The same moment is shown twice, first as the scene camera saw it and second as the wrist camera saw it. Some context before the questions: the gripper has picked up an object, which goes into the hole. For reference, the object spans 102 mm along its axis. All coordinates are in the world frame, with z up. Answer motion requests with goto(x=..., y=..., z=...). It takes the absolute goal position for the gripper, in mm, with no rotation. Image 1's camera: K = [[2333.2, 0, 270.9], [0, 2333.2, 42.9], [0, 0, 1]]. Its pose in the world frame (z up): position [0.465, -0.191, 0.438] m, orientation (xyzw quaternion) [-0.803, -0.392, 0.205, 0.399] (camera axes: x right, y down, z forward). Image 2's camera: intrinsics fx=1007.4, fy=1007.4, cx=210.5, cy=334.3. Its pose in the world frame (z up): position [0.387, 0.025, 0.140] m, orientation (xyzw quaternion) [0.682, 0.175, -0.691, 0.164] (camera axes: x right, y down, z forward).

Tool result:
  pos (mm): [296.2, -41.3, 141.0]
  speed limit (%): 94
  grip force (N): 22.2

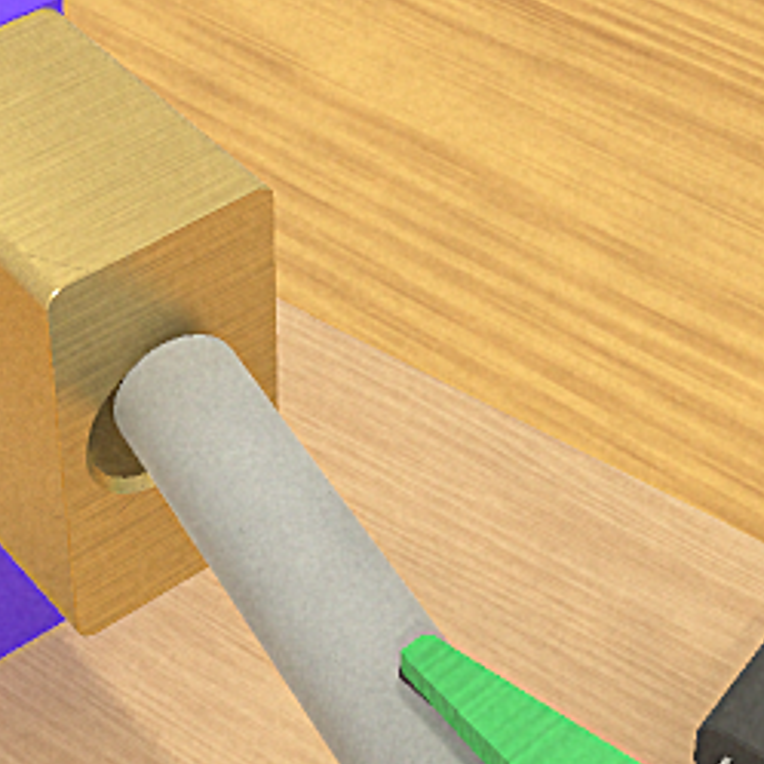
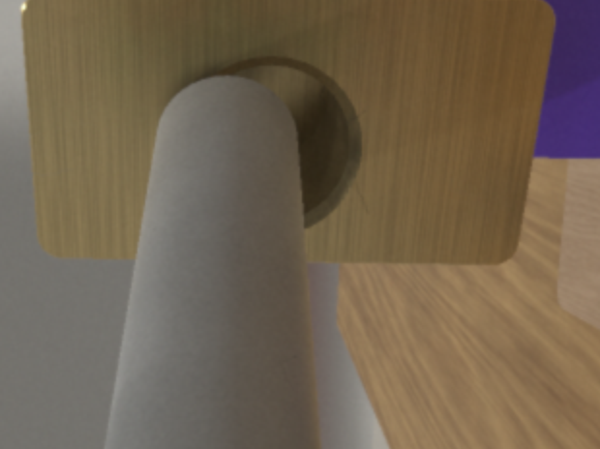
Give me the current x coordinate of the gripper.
296.2

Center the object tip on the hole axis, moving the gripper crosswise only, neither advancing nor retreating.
goto(x=296.2, y=-43.3, z=133.5)

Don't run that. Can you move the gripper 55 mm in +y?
goto(x=296.2, y=13.7, z=141.0)
